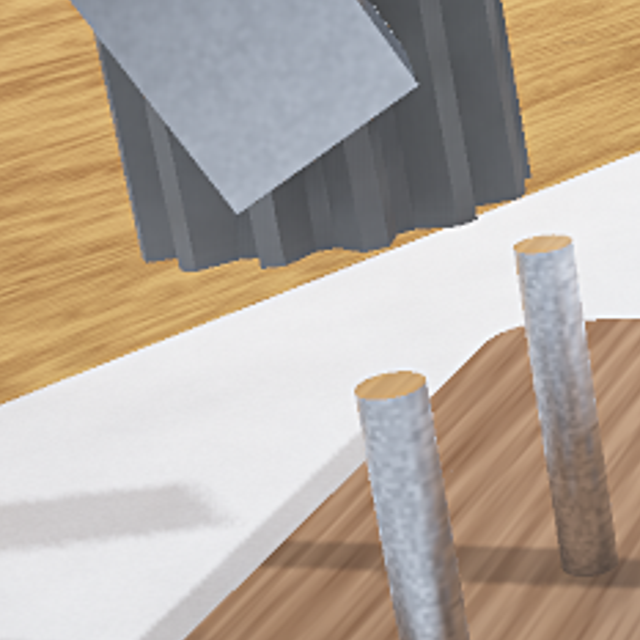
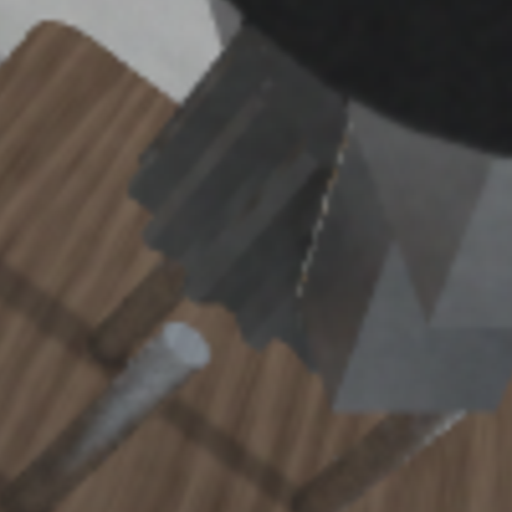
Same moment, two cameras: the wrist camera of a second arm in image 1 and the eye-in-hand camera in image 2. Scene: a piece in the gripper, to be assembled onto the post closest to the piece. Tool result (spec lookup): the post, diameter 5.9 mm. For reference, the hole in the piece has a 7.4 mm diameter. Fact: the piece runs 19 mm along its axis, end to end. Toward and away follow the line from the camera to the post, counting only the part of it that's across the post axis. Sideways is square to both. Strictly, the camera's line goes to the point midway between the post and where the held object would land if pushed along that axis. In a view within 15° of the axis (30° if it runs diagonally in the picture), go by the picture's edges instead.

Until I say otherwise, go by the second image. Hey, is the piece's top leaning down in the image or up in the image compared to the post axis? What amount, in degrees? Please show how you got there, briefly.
Leading end at (257, 254)
10 mm back along its center line: (317, 187)
If it were straight, that would be at (319, 192)
The difference has a component of 5.3 px up in the image
At about 10.5 px/mm, that's 5.3 / 10.5 = 0.5 mm
Its top leans asin(0.5 / 10) = 3° that way, so its leading end points down in the image
Answer: up, 3 degrees
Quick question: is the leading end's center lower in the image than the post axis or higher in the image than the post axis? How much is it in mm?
higher, 1.4 mm
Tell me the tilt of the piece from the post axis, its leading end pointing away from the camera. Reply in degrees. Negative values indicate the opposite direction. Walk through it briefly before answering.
If it were straight, the piece would be seen about 59° from end-on
It's seen about 61° from end-on
Its top leans 61 - 59 = 2° farther from the camera, so its leading end points closer to the camera
Answer: -2
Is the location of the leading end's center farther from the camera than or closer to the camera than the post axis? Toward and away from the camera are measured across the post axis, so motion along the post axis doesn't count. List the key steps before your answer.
The second image: leading end at (257, 254), post at (186, 343)
The first image: leading end at (337, 213), post at (390, 385)
Let g be the gap along the axis, d the offset away from the second image's camera, and s the offset downward in the second image
s ≈ -1.4 mm
In the second image it looks 11.5 mm out along the axis: 0.82 g + 0.57 d = 11.5
In the first image it looks -1.7 mm across the axis (right is positive): 0.65 d + 0.76 s = -1.7
Solving: g = 14.7 mm, d = -1.0 mm
Answer: closer
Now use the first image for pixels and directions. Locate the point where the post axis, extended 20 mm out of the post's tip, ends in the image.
(348, 145)
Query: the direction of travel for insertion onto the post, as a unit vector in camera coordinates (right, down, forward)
[0.15, 0.96, 0.25]
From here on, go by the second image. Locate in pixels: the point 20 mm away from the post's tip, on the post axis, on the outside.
(303, 228)
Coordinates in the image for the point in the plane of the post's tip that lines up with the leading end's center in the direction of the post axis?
(173, 338)
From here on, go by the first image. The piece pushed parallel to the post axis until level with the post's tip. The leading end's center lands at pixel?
(368, 388)
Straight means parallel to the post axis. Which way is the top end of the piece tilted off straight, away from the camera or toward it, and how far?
Away from the camera, 4 degrees
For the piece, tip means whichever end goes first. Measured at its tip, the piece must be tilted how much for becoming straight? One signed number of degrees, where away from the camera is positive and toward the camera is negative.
+4°
